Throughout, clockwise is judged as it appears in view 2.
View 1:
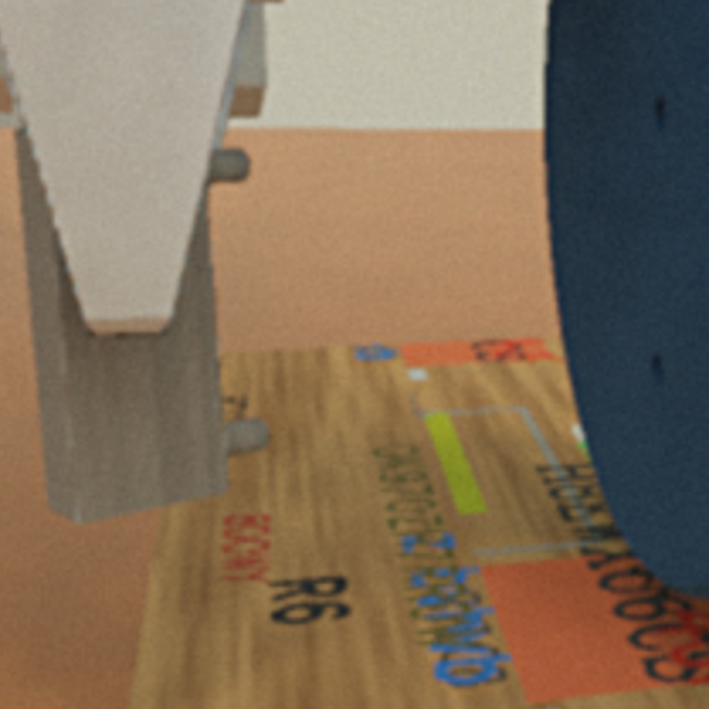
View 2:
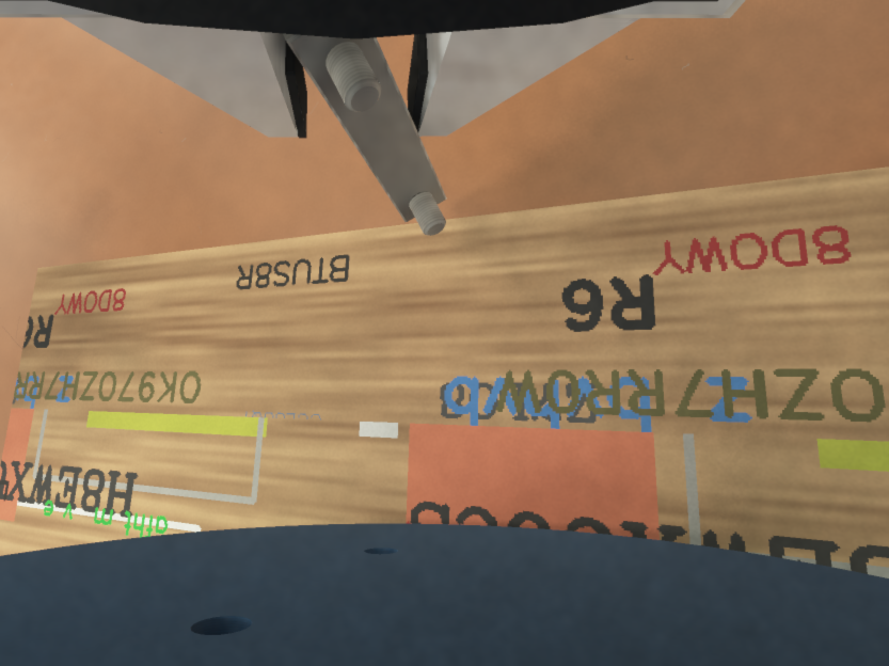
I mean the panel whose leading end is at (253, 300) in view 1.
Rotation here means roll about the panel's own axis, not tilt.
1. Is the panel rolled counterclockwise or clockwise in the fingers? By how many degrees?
counterclockwise, 22 degrees
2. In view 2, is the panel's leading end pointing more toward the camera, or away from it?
toward
